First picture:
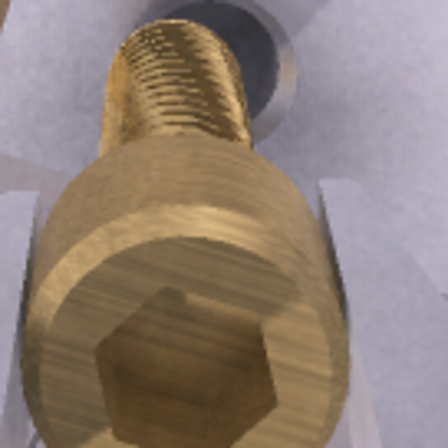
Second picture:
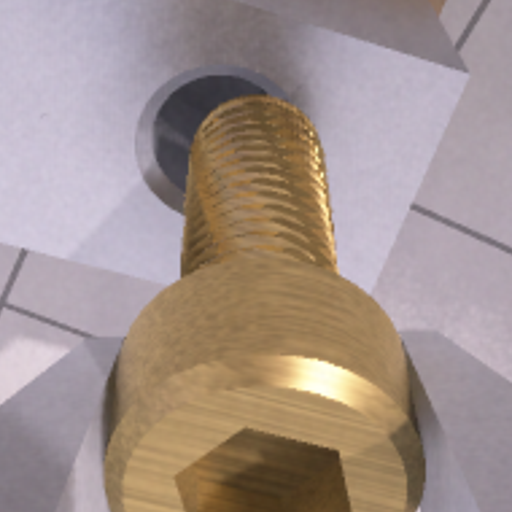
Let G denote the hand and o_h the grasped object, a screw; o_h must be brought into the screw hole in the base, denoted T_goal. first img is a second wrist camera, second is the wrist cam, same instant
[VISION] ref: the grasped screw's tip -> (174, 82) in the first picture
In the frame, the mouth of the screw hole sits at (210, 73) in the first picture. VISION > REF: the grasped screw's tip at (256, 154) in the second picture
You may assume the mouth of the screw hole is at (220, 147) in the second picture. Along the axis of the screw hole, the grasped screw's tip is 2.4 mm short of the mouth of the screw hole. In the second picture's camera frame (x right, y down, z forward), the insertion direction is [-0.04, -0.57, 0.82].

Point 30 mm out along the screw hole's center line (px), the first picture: (212, 196)
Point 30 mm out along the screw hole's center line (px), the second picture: (226, 276)
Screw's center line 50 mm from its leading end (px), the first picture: (183, 317)
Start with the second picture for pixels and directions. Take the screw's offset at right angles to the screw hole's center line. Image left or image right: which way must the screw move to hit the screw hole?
Image left
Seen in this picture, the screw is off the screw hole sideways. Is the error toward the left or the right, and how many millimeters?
Toward the right, 4.3 mm
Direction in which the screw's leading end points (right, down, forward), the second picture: [0.00, -0.59, 0.81]
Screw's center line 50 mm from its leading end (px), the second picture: (263, 429)
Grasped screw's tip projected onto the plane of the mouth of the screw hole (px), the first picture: (174, 74)
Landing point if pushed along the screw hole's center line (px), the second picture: (255, 145)
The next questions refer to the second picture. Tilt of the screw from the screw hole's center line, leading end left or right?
Right
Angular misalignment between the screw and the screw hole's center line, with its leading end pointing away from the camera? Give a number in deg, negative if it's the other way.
-1.3
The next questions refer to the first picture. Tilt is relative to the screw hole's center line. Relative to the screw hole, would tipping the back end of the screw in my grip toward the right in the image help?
No
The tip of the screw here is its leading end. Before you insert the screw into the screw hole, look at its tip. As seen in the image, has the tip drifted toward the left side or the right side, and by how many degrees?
The left side, 2.0 degrees
